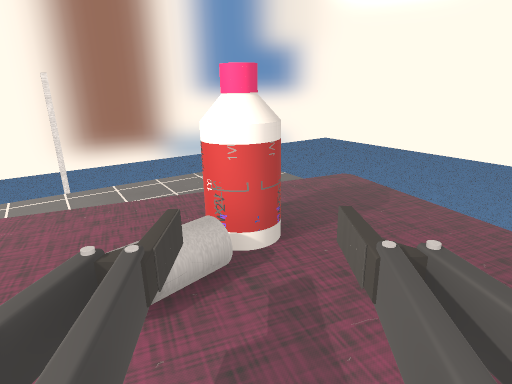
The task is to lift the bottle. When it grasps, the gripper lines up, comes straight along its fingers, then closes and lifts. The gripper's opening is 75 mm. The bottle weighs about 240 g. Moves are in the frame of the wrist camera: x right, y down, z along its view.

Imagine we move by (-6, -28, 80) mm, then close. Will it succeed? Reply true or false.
false

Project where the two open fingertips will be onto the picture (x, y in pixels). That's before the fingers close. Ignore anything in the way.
(198, 176) and (301, 174)

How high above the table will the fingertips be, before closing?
59 mm

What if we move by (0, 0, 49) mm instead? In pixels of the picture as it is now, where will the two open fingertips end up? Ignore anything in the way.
(199, 218) and (318, 216)

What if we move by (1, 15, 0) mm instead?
(184, 257) and (339, 254)

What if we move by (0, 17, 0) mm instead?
(181, 261) and (337, 258)

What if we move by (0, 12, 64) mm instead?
(203, 234) and (314, 232)

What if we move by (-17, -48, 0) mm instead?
(147, 127) and (302, 124)

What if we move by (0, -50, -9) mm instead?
(177, 117) and (342, 114)

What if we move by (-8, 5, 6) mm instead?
(168, 235) and (318, 232)

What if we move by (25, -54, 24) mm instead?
(236, 124) and (372, 121)
